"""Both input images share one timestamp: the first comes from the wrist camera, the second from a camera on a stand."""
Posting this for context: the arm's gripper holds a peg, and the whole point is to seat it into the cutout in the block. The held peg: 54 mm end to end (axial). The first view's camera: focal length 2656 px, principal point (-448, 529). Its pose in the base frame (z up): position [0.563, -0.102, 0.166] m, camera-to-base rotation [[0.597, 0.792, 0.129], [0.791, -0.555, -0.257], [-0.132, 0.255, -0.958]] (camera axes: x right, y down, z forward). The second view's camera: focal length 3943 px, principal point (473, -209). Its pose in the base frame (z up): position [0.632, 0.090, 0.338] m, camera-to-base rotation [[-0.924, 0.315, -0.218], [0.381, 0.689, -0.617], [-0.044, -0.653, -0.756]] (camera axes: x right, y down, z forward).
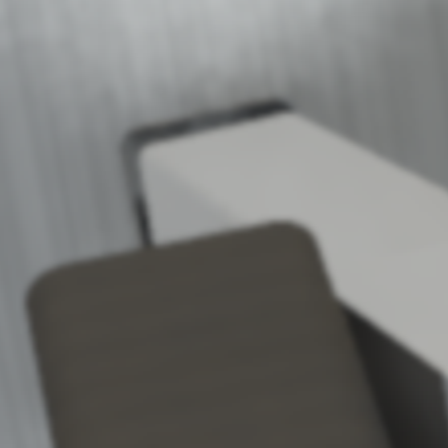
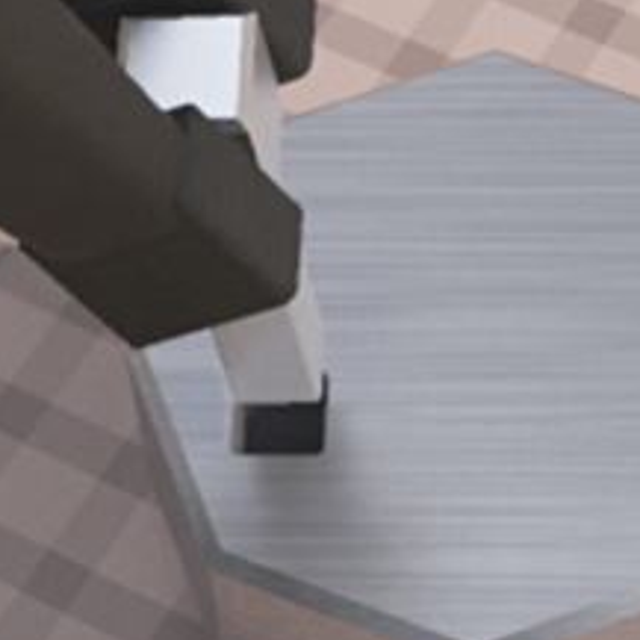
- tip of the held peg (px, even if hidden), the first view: (229, 206)
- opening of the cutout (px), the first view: (221, 197)
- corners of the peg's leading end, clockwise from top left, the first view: (147, 154), (287, 122), (309, 258), (171, 289)
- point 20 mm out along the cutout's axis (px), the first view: (270, 258)
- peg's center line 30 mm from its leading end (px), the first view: (418, 340)
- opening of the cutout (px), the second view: (279, 413)
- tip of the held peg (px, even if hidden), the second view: (279, 364)
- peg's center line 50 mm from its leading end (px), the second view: (190, 91)
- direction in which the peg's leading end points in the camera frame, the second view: [0.10, 0.56, 0.82]
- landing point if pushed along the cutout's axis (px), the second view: (286, 410)
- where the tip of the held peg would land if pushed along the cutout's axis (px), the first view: (212, 186)

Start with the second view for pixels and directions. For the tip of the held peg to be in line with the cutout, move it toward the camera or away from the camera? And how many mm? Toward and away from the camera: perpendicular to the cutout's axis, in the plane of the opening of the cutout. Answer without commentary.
toward, 0.2 mm

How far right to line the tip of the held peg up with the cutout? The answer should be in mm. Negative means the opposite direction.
-0.7

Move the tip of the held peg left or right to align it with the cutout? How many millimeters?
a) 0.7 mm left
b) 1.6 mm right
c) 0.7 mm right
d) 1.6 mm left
a

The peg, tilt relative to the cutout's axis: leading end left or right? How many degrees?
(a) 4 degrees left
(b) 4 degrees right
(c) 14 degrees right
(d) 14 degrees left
b

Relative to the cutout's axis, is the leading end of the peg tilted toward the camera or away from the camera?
away

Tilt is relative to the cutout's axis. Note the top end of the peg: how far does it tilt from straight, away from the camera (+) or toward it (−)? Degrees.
-6°

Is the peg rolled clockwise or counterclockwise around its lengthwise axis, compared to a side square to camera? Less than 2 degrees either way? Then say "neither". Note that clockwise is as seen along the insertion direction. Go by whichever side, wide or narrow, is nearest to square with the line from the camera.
clockwise

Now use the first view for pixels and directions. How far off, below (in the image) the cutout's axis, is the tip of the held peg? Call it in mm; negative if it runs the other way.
-0.5
